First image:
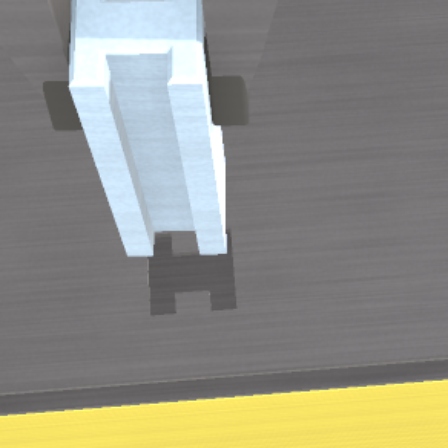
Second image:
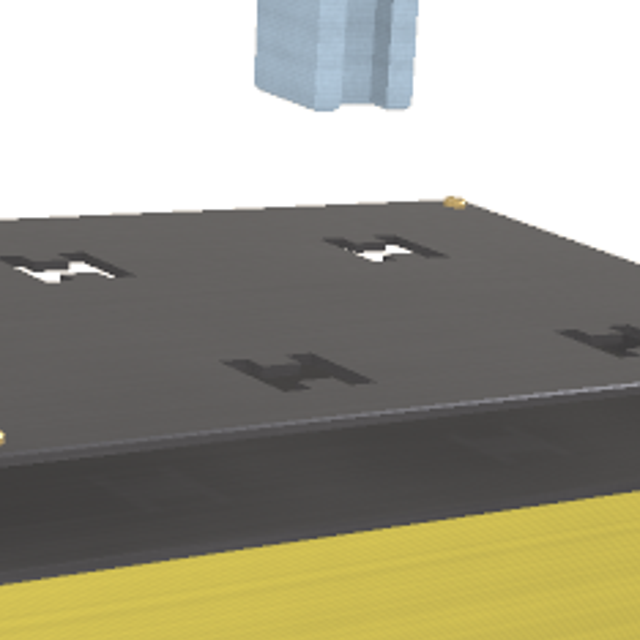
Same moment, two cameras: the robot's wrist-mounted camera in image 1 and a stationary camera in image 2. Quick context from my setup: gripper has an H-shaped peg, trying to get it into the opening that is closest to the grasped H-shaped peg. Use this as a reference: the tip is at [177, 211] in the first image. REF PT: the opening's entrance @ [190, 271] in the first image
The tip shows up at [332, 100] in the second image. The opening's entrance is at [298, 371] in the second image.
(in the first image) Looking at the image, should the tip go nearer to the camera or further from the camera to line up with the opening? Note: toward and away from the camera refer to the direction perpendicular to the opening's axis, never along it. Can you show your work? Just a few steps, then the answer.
The first image: tip at [177, 211], opening at [190, 271]
The second image: tip at [332, 100], opening at [298, 371]
Let g be the gap along the axis, d the offset away from the first image's camera, and s the offset to the right in the first image
s ≈ -0.5 mm
In the first image it looks 10.5 mm out along the axis: 0.34 g + 0.94 d = 10.5
In the second image it looks 39.4 mm out along the axis: 0.97 g + 0.19 d + 0.17 s = 39.4
Solving: g = 41.5 mm, d = -3.8 mm
Final answer: Further

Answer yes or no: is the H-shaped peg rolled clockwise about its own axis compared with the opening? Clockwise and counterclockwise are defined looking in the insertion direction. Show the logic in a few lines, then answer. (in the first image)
Across its tip, its midline runs from [133, 212] to [221, 210]
Matched to the opening, that would run from [133, 214] to [221, 207]
So it's rolled about 4° clockwise
Final answer: Yes

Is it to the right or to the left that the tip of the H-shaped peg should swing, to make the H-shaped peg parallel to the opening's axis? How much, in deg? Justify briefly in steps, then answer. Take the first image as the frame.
Tip at [177, 211]
50 mm back along its center line: [145, 69]
If it were straight, that would be at [152, 68]
The difference has a component of 6.3 px to the left
At about 7.55 px/mm, that's 6.3 / 7.55 = 0.8 mm
Its tail end leans asin(0.8 / 50) = 1° that way, so its tip points to the right
Final answer: Left, 1°

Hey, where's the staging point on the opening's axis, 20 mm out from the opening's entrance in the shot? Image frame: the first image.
[184, 235]

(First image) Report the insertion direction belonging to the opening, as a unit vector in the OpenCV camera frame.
[-0.01, 0.33, 0.94]

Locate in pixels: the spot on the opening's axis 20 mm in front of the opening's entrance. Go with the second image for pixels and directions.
[307, 241]

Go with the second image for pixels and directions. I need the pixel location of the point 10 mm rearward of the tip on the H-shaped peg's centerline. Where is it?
[336, 29]

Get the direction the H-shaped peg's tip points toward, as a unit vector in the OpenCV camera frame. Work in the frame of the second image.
[-0.12, 0.91, 0.40]

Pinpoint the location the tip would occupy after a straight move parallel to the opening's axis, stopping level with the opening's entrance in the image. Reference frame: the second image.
[312, 378]

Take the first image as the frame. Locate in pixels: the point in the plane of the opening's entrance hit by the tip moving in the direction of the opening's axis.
[191, 290]

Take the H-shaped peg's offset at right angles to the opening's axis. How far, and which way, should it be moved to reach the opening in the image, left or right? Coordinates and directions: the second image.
2.2 mm left

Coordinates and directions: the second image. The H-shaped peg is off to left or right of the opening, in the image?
Right
